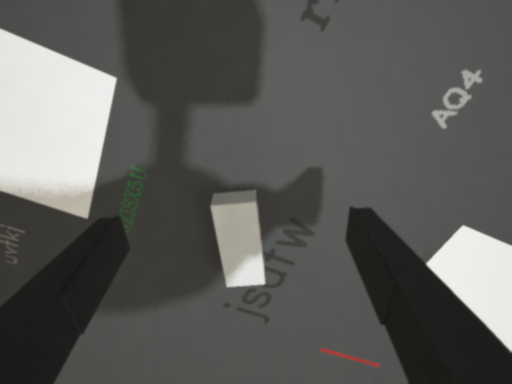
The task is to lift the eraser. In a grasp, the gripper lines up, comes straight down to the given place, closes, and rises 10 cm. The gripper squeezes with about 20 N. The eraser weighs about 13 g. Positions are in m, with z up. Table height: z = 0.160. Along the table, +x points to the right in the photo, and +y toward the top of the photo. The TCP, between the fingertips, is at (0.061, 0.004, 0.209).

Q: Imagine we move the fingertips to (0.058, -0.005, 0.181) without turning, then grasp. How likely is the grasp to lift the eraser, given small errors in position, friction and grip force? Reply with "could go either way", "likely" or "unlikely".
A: unlikely
